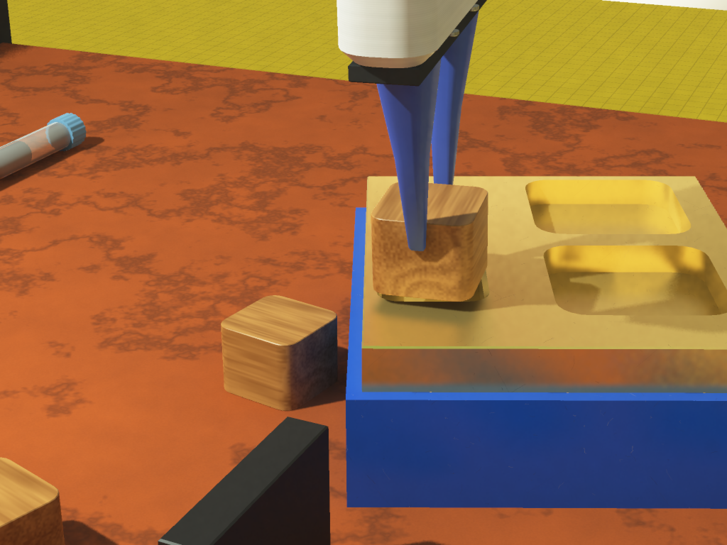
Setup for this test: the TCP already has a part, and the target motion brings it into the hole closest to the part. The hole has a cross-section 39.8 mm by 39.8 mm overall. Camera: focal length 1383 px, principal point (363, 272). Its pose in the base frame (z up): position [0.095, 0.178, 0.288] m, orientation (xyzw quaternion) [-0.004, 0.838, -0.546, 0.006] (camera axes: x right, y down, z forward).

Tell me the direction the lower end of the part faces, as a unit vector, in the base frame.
[-0.02, -0.03, -1.00]
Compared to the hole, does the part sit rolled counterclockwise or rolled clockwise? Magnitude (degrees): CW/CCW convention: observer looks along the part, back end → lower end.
clockwise, 15 degrees
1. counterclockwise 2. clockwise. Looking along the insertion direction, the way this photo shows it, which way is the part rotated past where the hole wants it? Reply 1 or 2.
2
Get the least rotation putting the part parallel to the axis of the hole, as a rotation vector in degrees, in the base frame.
[2, -1, 0]
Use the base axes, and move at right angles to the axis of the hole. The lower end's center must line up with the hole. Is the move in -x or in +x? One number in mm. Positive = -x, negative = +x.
1
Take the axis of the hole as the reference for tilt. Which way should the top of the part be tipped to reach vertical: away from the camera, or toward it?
away
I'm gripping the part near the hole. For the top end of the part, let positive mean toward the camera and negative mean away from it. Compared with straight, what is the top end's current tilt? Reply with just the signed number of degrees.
2
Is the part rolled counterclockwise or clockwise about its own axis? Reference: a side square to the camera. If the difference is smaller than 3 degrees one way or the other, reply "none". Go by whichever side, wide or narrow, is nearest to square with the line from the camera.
clockwise
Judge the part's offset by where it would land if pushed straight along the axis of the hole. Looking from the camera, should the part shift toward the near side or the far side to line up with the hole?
Far side
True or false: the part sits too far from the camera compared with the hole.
False
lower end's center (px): (431, 276)
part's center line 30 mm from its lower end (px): (430, 205)
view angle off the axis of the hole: 66 degrees
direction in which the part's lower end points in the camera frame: [0.03, 0.90, 0.43]
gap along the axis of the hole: 5 mm
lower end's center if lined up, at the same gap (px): (432, 266)
